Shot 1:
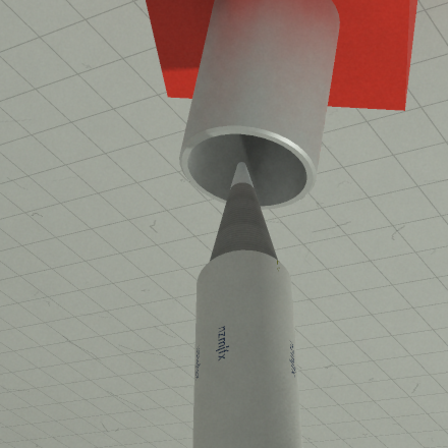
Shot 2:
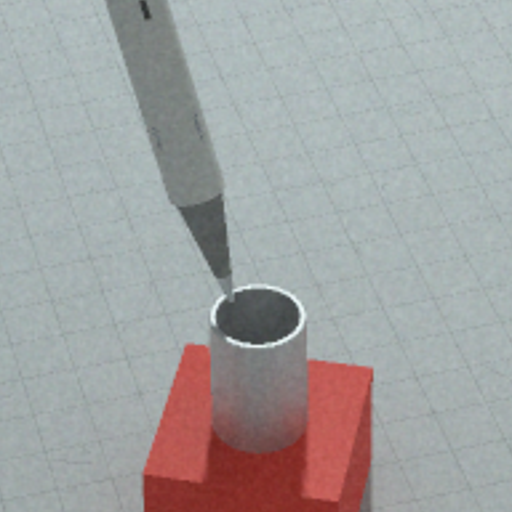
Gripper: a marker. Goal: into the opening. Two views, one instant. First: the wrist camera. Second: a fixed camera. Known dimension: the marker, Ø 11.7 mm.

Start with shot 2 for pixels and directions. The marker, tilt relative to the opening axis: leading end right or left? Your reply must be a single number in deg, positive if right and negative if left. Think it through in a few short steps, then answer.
Leading end at x=231, y=301
50 mm back along its center line: x=161, y=80
If it were straight, that would be at x=226, y=104
The difference has a component of 65.4 px left
At about 5.19 px/mm, that's 65.4 / 5.19 = 12.6 mm
Its back end leans asin(12.6 / 50) = 15° that way, so its leading end points right
Answer: 15
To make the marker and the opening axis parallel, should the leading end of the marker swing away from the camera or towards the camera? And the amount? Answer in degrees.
Away, 15°
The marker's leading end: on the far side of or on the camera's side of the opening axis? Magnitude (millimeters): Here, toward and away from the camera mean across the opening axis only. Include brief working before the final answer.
Shot 2: leading end at x=231, y=301, opening at x=257, y=315
Shot 1: leading end at x=241, y=165, opening at x=246, y=171
Let g be the gap along the axis, d the offset away from shot 2's camera, and s the offset to the right in shot 2
s ≈ -5.2 mm
In shot 2 it looks 3.0 mm out along the axis: 0.75 g + 0.66 d = 3.0
In shot 1 it looks -0.7 mm out along the axis: 0.82 g - 0.23 d + 0.52 s = -0.7
Solving: g = 2.8 mm, d = 1.3 mm
Answer: Far side, 1.3 mm
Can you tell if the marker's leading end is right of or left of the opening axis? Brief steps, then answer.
Leading end at x=231, y=301, opening at x=257, y=315
Gap along the axis ≈ 2.8 mm
Pushed straight in, it lands at x=232, y=311
Its miss has a component of 25.7 px left
Scale that way ≈ 4.95 px/mm
Offset = 25.7 / 4.95 = 5.2 mm
Answer: Left
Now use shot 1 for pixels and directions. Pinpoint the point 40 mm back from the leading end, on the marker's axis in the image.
x=246, y=374
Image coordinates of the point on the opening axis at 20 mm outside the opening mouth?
x=224, y=291
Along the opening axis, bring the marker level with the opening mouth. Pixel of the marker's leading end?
x=244, y=148
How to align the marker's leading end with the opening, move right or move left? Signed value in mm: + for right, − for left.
0.9
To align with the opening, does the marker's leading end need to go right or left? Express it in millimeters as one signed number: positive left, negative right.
-0.9
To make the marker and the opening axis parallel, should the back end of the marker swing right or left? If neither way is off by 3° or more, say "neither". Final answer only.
Left
